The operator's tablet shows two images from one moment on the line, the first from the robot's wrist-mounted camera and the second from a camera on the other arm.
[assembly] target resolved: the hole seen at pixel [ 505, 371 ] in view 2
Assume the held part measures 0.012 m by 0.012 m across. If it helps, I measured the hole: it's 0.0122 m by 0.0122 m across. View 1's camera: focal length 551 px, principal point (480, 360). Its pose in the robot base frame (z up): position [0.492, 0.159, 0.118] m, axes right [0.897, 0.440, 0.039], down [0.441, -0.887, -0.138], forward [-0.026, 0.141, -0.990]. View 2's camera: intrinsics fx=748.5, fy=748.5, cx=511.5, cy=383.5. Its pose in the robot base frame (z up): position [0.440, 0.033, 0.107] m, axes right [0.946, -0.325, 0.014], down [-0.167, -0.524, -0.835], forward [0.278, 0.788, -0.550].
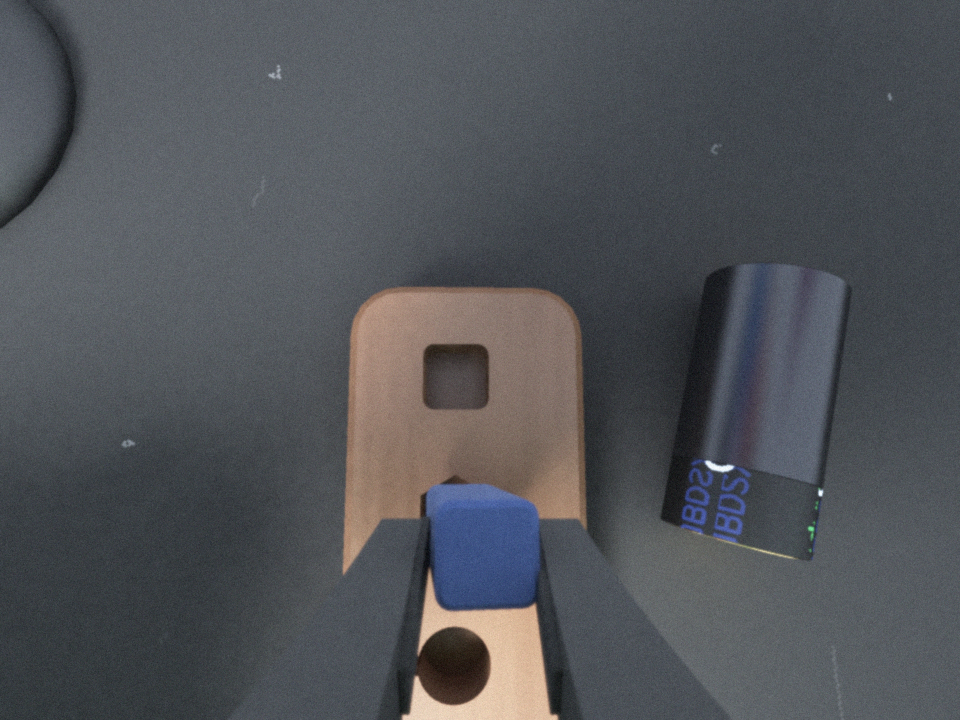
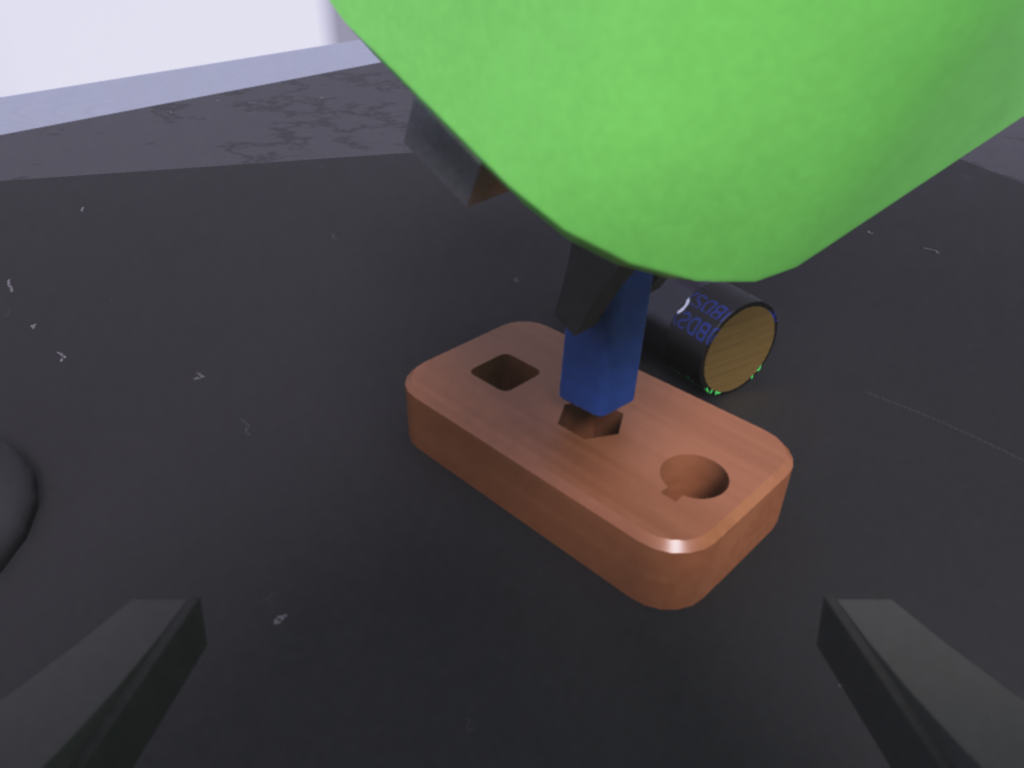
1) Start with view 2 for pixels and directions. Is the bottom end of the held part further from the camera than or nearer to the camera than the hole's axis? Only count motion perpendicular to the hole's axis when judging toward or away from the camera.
nearer
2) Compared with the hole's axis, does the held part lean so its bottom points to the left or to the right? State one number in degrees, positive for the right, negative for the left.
-2
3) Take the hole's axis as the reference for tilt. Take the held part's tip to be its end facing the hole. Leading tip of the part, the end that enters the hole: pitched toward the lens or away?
Toward the lens
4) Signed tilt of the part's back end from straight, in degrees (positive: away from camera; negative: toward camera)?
+5°
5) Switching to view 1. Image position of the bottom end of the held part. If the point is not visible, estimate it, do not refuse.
(461, 519)
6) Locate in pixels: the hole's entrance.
(455, 376)
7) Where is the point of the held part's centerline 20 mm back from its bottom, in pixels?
(474, 537)
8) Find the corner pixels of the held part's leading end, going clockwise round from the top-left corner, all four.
(431, 489), (491, 488), (491, 550), (430, 552)
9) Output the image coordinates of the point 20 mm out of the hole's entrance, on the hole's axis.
(455, 361)
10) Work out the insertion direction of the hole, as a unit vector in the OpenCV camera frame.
[-0.04, 0.14, 0.99]
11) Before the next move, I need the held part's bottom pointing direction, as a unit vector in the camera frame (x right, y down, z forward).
[-0.13, 0.16, 0.98]
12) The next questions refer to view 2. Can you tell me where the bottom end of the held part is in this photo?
(596, 399)
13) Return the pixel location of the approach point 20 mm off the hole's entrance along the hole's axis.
(506, 292)
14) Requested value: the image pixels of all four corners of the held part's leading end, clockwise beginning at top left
(560, 397), (592, 382), (631, 401), (599, 418)
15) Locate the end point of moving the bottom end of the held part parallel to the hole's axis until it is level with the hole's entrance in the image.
(594, 416)
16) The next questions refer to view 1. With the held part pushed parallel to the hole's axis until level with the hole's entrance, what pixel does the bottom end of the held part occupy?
(461, 516)
